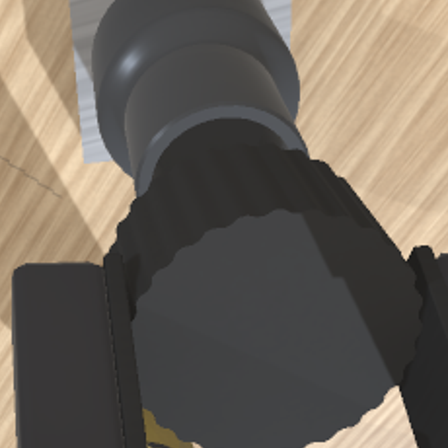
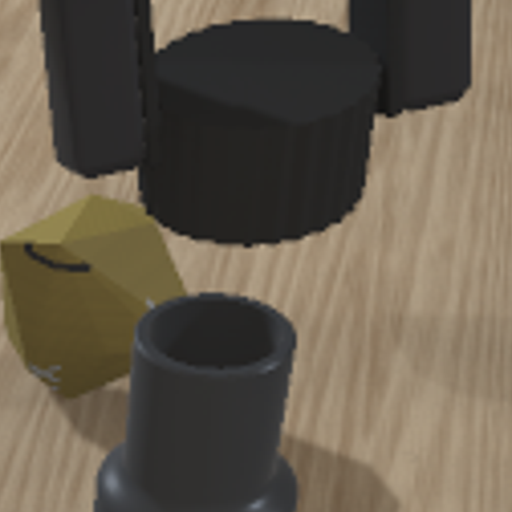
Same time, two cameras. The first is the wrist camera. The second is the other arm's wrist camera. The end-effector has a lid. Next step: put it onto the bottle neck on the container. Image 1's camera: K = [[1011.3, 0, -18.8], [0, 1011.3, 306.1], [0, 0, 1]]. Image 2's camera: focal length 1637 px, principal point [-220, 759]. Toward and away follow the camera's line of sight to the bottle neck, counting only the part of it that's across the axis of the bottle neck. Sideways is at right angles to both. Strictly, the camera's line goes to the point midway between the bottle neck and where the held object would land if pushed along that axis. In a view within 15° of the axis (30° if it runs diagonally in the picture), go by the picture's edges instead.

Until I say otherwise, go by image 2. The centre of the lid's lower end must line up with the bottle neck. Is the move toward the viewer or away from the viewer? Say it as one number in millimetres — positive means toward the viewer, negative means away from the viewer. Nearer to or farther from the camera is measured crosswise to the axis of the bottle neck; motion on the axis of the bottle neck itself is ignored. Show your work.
Image 2: leading end at [249, 186], bottle neck at [214, 332]
Image 1: leading end at [236, 264], bottle neck at [222, 184]
Let g be the gap along the axis, d the offset away from image 2's camera, and s the offset to the right in image 2
s ≈ 1.9 mm
In image 2 it looks 16.3 mm out along the axis: 0.85 g + 0.52 d = 16.3
In image 1 it looks -1.1 mm across the axis (right is positive): -0.7 d - 0.71 s = -1.1
Solving: g = 19.4 mm, d = -0.4 mm
=> -0.4
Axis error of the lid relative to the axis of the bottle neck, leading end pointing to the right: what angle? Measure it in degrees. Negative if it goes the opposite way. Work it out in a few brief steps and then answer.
Leading end at [249, 186]
10 mm back along its center line: [256, 103]
If it were straight, that would be at [261, 101]
The difference has a component of 4.2 px to the left
At about 9.36 px/mm, that's 4.2 / 9.36 = 0.4 mm
Its rear end leans asin(0.4 / 10) = 2° that way, so its leading end points to the right
=> 2
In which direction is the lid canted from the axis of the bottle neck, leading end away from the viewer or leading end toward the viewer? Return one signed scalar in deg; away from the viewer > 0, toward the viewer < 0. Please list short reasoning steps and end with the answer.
If it were straight, the lid would be seen about 63° from end-on
It's seen about 60° from end-on
Its rear end leans 63 - 60 = 3° toward the viewer, so its leading end points away from the viewer
=> 3
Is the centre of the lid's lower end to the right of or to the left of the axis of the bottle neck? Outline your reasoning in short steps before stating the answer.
Leading end at [249, 186], bottle neck at [214, 332]
Gap along the axis ≈ 19.3 mm
Pushed straight on, it lands at [230, 335]
Its miss has a component of 15.6 px to the right
Scale that way ≈ 8.34 px/mm
Offset = 15.6 / 8.34 = 1.9 mm
=> right
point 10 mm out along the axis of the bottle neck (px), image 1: [236, 227]
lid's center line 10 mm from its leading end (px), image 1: [261, 319]
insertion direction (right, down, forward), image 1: [0.05, -0.55, 0.83]
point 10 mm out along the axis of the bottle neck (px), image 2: [224, 258]
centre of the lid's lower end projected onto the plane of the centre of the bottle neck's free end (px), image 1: [209, 175]
